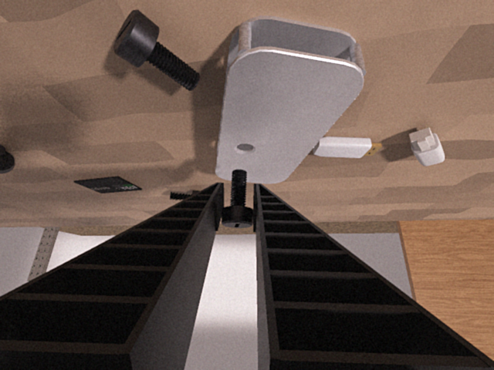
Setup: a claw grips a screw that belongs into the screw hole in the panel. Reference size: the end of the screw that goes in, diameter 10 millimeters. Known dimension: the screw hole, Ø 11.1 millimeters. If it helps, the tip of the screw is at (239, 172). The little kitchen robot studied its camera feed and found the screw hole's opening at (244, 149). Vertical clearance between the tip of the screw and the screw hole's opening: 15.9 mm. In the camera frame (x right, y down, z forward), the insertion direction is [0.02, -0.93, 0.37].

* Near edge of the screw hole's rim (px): (245, 144)
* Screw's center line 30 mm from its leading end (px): (237, 218)
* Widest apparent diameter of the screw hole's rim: 17 px
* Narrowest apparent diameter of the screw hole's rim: 8 px
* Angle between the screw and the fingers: 51 deg
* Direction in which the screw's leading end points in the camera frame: [0.03, -0.94, 0.34]
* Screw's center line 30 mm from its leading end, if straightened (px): (237, 217)
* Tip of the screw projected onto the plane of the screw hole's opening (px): (240, 150)
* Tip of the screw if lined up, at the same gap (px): (244, 171)
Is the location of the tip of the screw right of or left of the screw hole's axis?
Left
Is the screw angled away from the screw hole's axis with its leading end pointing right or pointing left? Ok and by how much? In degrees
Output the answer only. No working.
0 deg
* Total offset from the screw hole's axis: 3.4 mm
